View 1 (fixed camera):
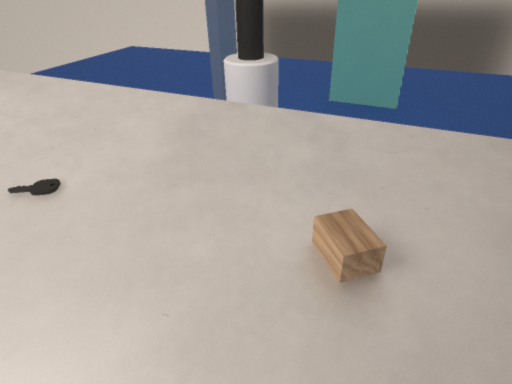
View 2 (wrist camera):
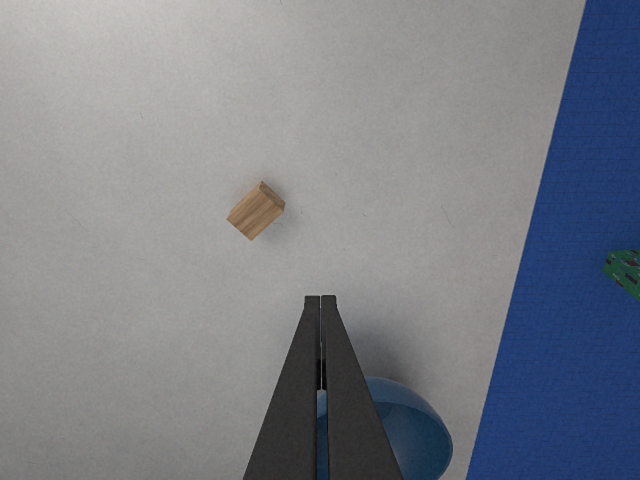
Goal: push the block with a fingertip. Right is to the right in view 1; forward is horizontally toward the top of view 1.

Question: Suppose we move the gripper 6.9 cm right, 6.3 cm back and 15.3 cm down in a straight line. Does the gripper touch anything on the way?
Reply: No.
